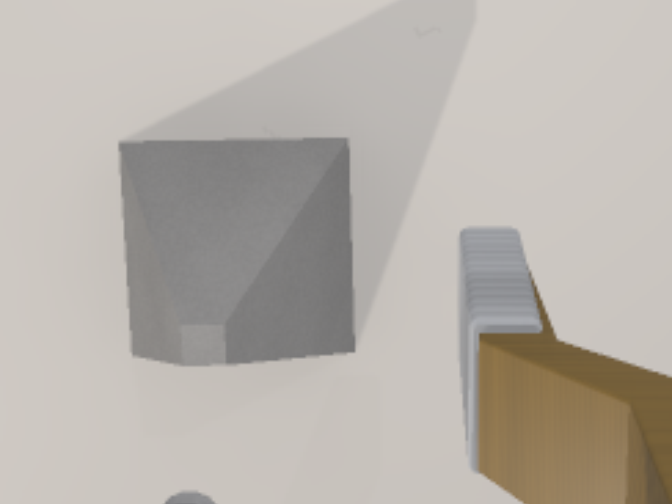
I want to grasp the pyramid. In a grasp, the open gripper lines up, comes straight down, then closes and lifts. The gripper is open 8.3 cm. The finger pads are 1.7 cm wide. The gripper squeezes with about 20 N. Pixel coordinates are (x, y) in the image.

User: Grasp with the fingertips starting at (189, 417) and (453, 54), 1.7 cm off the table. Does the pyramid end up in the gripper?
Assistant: No.
